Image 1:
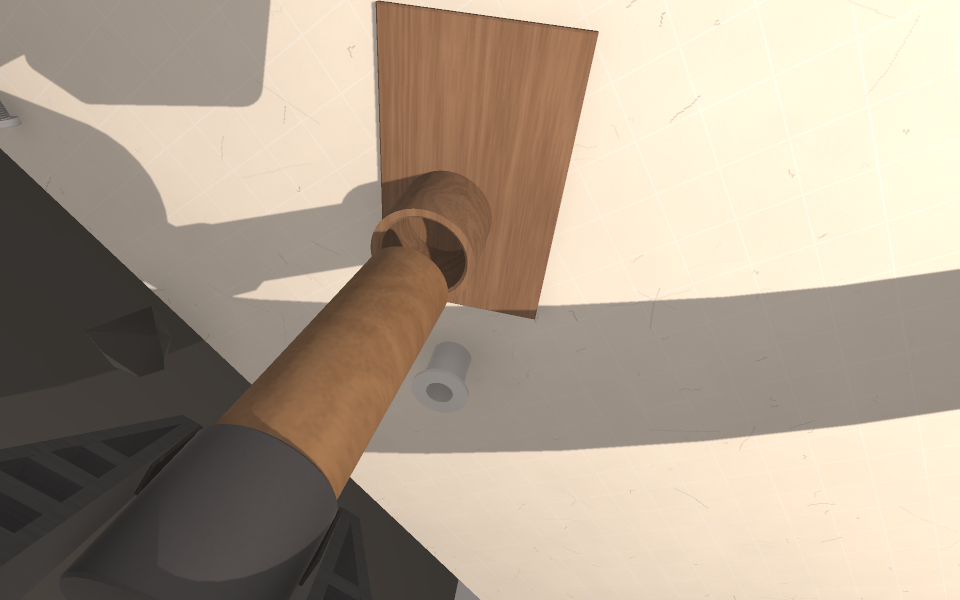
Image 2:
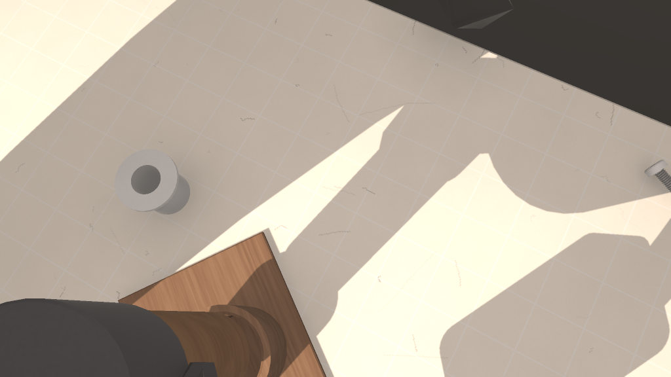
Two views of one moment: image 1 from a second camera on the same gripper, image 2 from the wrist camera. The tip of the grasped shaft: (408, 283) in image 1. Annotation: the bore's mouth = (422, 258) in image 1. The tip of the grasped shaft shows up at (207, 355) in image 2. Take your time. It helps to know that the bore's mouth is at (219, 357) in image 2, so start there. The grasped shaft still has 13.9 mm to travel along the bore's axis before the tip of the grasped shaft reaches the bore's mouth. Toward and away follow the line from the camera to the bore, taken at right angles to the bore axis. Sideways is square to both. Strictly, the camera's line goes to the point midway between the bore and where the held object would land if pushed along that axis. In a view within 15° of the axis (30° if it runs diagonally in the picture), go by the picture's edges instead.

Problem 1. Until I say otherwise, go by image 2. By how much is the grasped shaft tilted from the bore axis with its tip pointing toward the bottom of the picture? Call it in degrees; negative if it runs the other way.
-1
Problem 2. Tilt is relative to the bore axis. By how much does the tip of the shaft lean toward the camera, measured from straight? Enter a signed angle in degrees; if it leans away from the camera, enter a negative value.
-4°
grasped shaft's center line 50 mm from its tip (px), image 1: (335, 382)
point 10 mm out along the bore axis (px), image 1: (413, 273)
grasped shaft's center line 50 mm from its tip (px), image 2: (158, 371)
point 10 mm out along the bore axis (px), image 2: (211, 359)
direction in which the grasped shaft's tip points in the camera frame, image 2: [0.00, 0.25, 0.97]
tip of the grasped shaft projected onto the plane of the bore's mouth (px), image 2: (219, 352)
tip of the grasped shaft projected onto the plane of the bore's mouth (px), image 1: (420, 262)
